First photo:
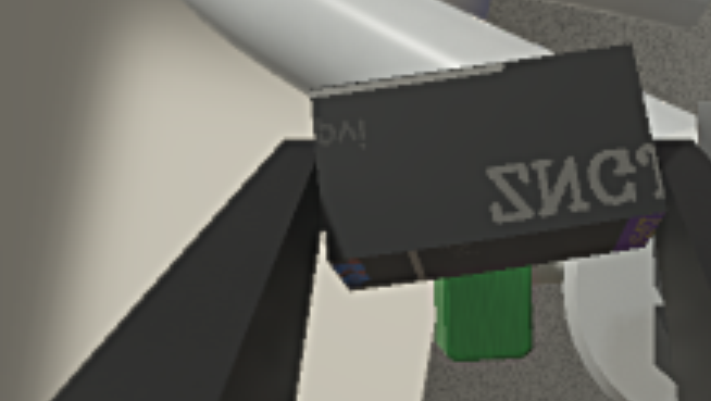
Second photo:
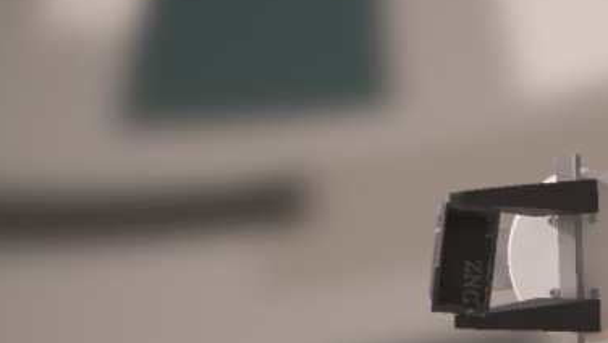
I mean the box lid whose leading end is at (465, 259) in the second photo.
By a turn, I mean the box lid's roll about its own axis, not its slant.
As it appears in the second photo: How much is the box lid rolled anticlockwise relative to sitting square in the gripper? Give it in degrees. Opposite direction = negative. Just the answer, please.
-9

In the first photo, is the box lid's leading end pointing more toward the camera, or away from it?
away

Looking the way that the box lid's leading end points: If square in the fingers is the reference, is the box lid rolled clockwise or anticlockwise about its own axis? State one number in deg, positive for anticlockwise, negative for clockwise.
9
